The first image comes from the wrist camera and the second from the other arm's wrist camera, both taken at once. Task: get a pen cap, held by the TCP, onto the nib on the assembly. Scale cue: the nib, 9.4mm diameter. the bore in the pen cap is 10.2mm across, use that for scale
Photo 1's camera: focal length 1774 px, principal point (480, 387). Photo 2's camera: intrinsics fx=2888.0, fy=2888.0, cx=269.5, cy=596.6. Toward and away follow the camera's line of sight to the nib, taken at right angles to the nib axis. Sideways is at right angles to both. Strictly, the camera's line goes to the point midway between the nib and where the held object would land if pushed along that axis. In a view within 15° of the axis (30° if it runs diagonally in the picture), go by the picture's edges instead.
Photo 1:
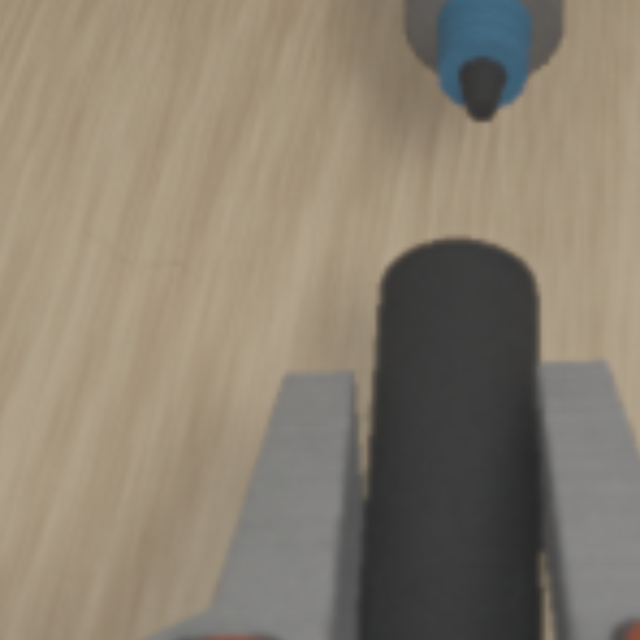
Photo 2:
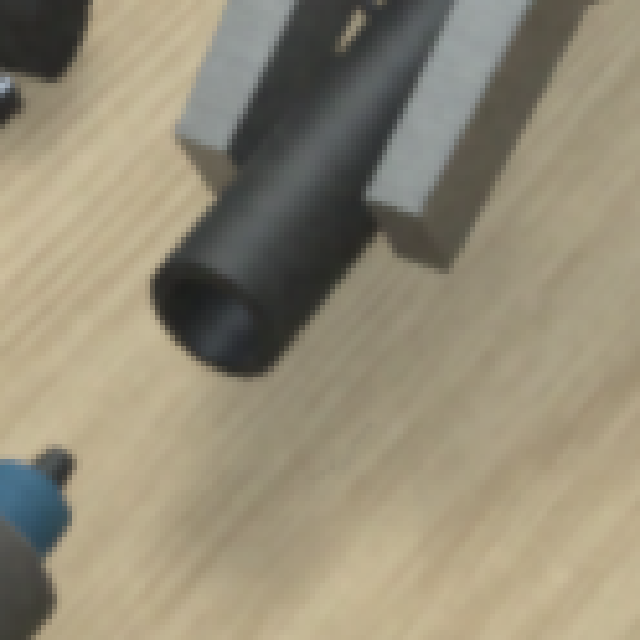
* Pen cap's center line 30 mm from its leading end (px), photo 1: (451, 585)
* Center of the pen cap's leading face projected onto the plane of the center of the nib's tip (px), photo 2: (80, 478)

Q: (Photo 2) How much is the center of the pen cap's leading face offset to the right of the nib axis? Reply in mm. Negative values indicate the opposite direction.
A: 2

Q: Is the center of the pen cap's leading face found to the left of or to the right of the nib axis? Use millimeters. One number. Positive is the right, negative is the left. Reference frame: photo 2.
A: 2
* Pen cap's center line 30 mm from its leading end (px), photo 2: (377, 118)
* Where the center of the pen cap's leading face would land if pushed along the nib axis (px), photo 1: (465, 126)
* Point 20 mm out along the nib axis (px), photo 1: (476, 267)

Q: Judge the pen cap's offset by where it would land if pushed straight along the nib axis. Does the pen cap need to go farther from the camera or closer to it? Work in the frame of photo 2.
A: Closer to the camera, by 1 mm.

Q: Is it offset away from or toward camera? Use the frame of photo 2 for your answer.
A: Away

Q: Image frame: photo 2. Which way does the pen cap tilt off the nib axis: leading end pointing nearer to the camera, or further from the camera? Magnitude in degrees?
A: 0 degrees
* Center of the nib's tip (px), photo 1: (481, 110)
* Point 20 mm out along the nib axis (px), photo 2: (188, 310)

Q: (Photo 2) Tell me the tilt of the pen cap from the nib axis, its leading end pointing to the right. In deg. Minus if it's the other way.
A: 1
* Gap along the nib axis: 21 mm
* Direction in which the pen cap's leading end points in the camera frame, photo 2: [-0.52, 0.69, -0.50]
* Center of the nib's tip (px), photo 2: (63, 458)
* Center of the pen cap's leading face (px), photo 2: (211, 322)
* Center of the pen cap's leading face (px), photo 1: (458, 293)
